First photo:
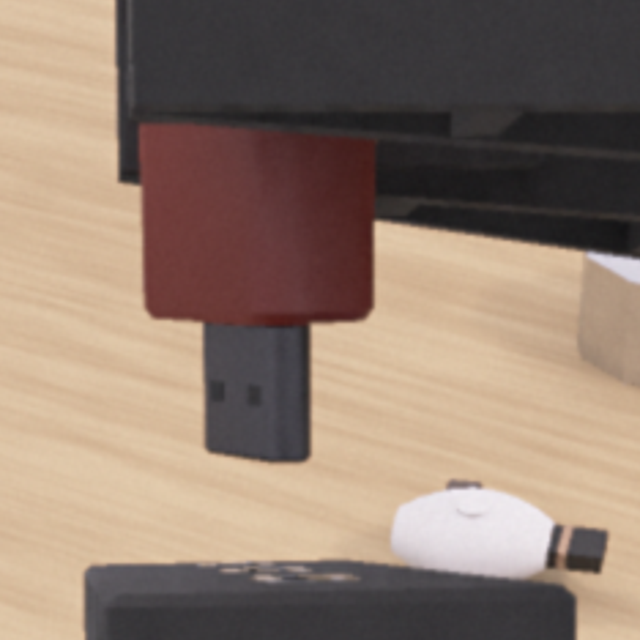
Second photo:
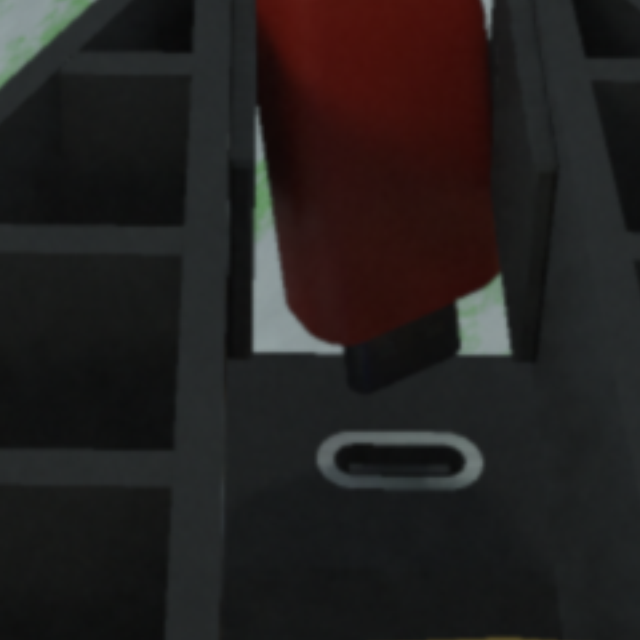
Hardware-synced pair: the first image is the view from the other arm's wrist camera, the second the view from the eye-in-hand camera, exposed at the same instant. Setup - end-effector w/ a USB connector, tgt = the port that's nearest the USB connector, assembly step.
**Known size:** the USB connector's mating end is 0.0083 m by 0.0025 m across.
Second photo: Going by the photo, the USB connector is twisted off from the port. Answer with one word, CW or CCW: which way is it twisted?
CCW
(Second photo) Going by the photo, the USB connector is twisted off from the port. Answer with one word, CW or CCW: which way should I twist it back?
CW
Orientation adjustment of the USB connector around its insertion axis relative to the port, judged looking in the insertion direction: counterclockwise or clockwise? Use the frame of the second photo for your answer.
clockwise
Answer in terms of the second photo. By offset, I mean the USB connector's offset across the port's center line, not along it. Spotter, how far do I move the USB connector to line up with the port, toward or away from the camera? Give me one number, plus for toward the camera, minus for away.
+2.4 mm
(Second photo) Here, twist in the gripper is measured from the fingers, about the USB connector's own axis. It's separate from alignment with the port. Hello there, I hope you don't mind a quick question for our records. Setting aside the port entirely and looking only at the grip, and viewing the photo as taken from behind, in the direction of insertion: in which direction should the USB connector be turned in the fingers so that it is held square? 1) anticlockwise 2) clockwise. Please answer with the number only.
2
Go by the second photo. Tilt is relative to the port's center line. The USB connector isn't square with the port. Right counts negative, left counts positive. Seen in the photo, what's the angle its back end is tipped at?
8°
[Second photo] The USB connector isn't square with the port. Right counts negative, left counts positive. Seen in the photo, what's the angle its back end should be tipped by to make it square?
-8°
